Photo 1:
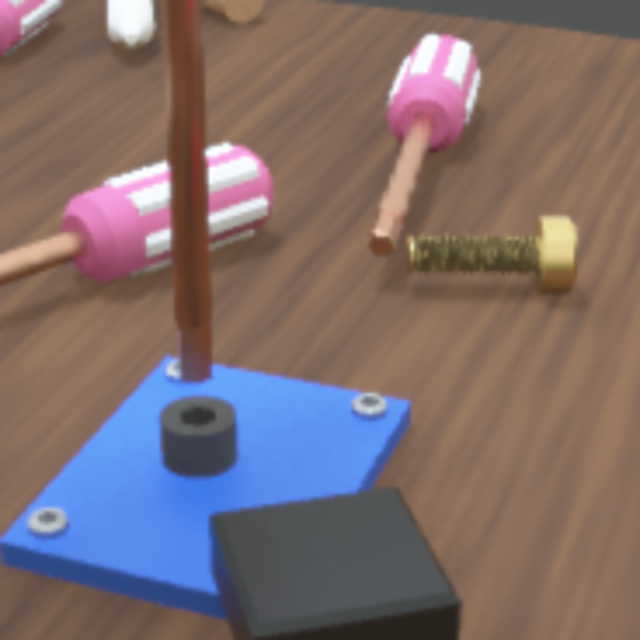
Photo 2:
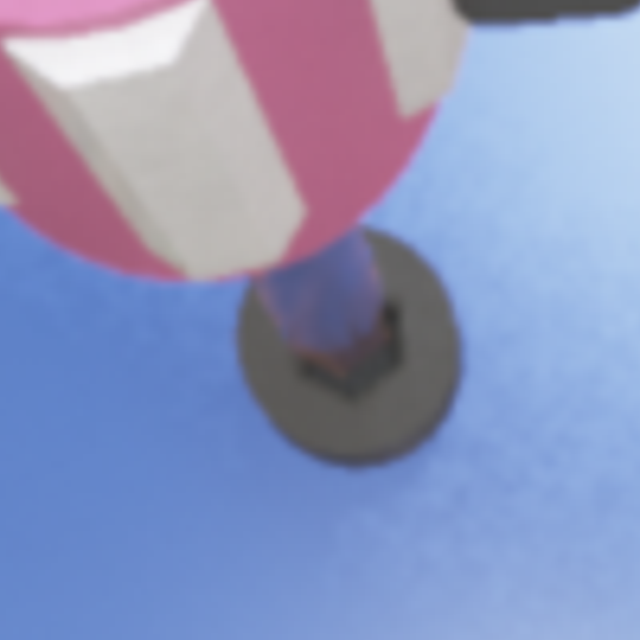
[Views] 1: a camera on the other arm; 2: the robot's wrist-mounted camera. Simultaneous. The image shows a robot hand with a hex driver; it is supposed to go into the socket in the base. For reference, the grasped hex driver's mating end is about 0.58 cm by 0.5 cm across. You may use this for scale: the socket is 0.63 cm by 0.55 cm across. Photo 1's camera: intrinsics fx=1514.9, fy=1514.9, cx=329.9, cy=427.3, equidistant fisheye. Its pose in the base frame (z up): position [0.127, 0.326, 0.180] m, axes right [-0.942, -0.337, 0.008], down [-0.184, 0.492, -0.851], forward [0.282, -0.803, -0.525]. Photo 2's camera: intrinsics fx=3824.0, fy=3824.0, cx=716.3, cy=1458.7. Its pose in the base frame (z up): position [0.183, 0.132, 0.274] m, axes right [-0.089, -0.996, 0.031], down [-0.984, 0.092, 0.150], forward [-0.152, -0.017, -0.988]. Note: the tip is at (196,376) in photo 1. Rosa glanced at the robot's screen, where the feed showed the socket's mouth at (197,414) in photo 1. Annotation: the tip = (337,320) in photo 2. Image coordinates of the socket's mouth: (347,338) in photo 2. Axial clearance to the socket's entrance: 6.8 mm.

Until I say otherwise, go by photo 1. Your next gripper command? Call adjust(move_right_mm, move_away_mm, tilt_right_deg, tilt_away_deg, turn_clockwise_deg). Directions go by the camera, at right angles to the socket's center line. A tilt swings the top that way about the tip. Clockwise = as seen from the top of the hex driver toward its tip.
adjust(0.0, 0.1, 0, 0, 0)
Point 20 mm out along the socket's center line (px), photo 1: (193,300)
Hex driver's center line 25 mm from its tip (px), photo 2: (300,242)
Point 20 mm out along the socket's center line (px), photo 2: (321,282)
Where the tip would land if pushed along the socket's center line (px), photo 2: (345,338)
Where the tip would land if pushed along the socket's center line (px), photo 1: (197,415)
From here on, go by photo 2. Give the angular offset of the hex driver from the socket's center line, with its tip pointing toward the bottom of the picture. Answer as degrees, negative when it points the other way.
0.0
